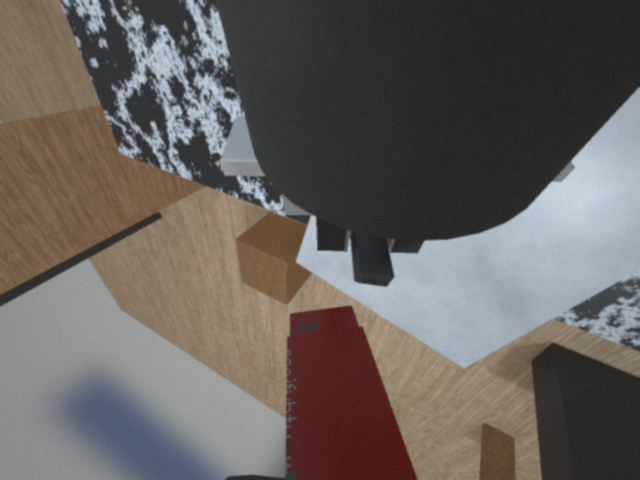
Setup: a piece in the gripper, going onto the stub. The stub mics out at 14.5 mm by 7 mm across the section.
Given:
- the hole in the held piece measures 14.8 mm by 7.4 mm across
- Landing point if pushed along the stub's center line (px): (322, 293)
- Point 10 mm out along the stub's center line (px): (378, 305)
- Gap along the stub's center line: 14.2 mm
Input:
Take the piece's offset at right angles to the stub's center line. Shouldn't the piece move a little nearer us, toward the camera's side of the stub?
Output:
Yes
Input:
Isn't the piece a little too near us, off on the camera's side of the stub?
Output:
No
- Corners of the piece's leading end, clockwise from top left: (289, 312), (352, 304), (354, 337), (294, 346)
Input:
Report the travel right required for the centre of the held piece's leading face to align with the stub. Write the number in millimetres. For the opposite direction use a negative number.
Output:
21.1
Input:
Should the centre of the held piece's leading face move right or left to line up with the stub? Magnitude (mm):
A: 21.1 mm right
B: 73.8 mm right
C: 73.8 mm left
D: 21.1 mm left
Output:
A
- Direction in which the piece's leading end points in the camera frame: [-0.10, -0.39, 0.91]
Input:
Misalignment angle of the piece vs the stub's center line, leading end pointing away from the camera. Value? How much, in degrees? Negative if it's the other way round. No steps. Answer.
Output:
24
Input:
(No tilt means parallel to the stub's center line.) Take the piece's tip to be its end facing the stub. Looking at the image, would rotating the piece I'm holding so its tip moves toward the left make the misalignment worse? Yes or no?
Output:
Yes
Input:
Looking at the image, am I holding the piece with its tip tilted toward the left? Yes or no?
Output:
Yes
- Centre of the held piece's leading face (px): (322, 325)
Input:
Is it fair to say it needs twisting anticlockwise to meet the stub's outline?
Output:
No
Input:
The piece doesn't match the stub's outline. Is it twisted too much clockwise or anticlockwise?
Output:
anticlockwise
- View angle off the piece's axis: 41 deg
